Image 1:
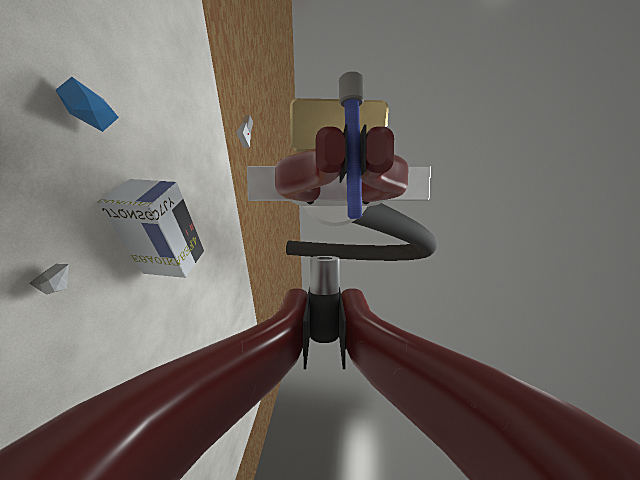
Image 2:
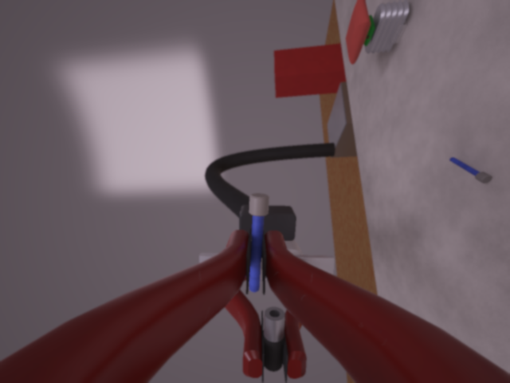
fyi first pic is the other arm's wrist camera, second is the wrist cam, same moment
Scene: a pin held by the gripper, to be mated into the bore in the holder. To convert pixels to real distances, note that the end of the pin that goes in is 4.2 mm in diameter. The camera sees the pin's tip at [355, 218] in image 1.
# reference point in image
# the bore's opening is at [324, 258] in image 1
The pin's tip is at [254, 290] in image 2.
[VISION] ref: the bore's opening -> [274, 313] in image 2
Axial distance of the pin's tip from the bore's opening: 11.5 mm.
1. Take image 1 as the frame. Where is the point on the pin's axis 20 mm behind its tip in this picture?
[353, 149]
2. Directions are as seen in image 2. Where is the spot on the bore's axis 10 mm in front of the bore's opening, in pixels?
[275, 291]
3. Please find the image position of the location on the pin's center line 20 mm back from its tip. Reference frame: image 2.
[256, 245]
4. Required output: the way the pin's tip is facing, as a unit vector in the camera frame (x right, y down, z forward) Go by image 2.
[-0.05, 0.97, 0.24]
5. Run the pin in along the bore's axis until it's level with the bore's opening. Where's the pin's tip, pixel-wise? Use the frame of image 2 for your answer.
[253, 315]
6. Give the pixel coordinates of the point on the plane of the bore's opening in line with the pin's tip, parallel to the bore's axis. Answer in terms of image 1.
[354, 257]
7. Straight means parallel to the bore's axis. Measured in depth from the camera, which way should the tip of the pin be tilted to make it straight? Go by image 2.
Toward the camera
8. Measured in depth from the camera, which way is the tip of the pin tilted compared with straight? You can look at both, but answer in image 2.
Away from the camera
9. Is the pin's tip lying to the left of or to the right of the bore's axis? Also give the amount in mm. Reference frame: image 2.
left, 8.8 mm
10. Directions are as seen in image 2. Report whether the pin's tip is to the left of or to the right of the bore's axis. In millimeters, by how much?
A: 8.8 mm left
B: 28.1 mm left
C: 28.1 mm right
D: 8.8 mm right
A
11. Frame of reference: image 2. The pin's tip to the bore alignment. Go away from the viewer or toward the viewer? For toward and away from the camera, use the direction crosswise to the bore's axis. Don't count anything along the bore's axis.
away
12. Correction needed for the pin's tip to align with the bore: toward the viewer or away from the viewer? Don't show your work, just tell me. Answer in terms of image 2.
away
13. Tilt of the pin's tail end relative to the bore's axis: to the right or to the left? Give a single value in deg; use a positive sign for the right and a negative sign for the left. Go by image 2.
2
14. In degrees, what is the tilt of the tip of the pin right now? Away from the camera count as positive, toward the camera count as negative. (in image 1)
-6°
